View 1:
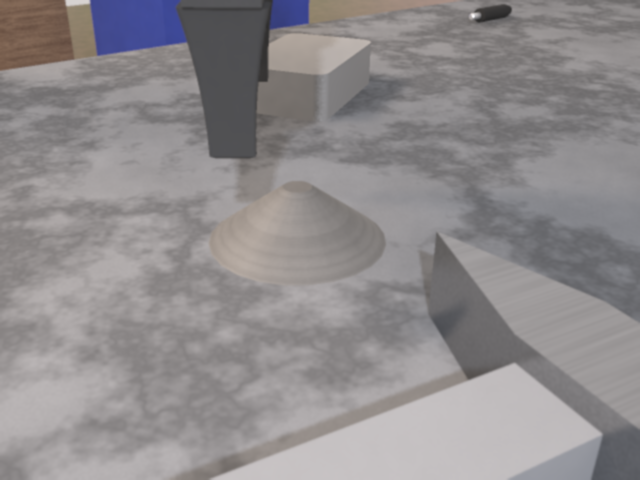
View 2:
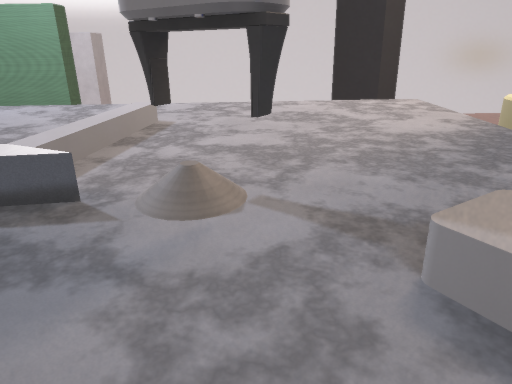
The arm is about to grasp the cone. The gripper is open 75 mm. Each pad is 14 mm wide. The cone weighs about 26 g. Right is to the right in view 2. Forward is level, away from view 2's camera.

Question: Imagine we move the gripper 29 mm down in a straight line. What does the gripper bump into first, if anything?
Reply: Nothing
